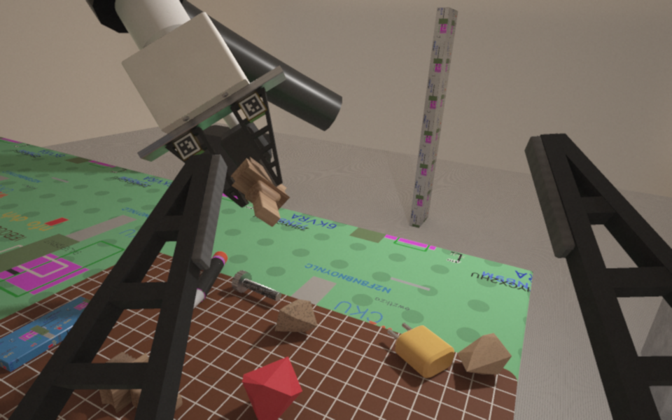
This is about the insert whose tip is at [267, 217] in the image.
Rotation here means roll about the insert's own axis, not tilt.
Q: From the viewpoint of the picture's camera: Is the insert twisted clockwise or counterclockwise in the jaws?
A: Counterclockwise
